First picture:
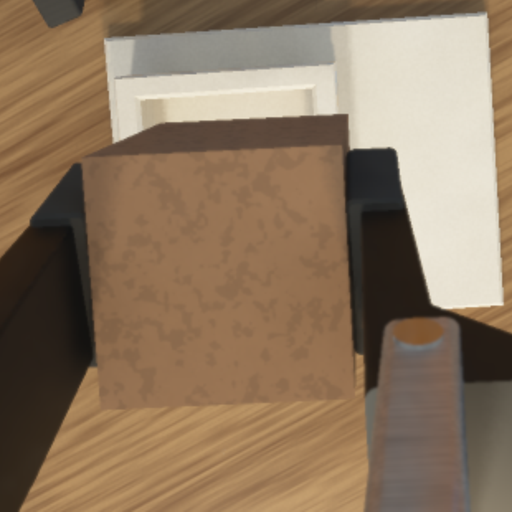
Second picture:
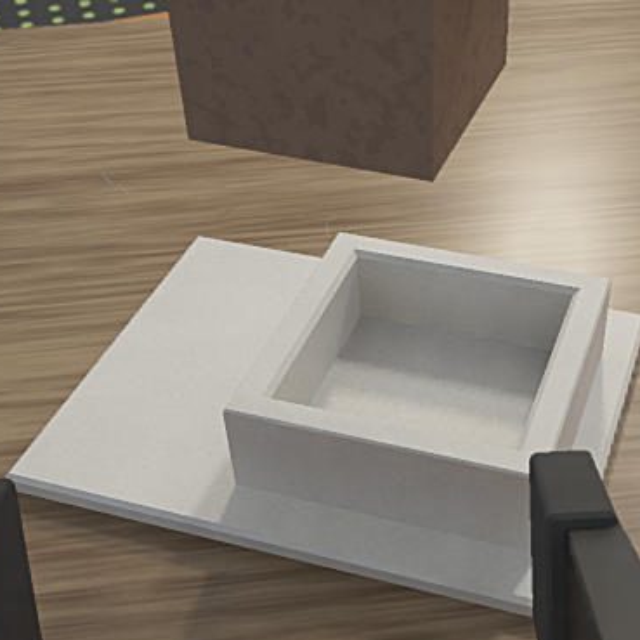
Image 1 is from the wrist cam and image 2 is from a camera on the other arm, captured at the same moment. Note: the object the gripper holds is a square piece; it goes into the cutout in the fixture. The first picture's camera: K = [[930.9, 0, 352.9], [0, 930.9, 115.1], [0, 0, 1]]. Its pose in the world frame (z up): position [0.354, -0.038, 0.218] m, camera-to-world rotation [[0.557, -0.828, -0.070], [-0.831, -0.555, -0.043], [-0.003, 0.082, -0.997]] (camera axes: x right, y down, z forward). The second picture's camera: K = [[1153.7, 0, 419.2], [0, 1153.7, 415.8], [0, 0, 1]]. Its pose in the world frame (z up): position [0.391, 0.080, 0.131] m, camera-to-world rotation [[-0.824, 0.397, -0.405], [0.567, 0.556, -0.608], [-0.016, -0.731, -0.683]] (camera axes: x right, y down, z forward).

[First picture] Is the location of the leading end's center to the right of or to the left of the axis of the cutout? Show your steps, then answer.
Leading end at (259, 210), cutout at (232, 179)
Gap along the axis ≈ 38.3 mm
Pushed straight in, it lands at (278, 178)
Its miss has a component of 46.0 px to the right
Scale that way ≈ 4.65 px/mm
Offset = 46.0 / 4.65 = 9.9 mm
Final answer: right

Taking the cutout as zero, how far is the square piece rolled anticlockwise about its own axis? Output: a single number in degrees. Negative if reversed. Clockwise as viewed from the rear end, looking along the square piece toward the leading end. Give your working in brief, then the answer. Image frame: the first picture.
Across its leading end, its midline runs from (167, 215) to (352, 206)
Matched to the cutout, that would run from (167, 216) to (352, 204)
So it's rolled about 1° clockwise
Final answer: -1

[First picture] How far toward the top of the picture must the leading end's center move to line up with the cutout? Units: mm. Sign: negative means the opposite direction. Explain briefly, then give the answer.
Leading end at (259, 210), cutout at (232, 179)
Gap along the axis ≈ 38.3 mm
Pushed straight in, it lands at (278, 178)
Its miss has a component of 1.8 px toward the top of the picture
Scale that way ≈ 4.61 px/mm
Offset = 1.8 / 4.61 = 0.4 mm
Final answer: -0.4
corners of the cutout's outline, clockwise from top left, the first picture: (139, 100), (311, 88), (323, 258), (153, 269)
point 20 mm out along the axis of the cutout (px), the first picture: (218, 195)
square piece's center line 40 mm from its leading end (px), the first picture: (225, 268)
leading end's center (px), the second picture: (354, 99)
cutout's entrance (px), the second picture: (428, 339)
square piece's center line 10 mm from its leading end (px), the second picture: (351, 27)
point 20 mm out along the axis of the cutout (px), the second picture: (427, 229)
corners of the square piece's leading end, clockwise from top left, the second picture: (291, 32), (506, 63), (432, 182), (188, 139)
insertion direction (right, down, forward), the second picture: [0.02, 0.73, 0.68]
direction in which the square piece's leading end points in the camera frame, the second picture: [0.01, 0.73, 0.68]
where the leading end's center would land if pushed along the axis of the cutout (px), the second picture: (368, 326)
